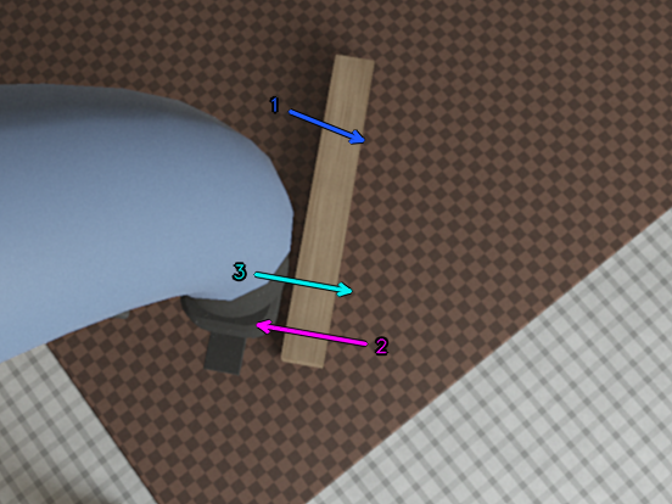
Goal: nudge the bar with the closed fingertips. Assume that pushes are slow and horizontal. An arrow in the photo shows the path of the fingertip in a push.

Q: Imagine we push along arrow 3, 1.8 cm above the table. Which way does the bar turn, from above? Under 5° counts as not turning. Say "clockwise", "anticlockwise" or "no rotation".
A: anticlockwise

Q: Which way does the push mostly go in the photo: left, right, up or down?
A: right

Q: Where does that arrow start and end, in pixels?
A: From (256, 274) to (349, 291)
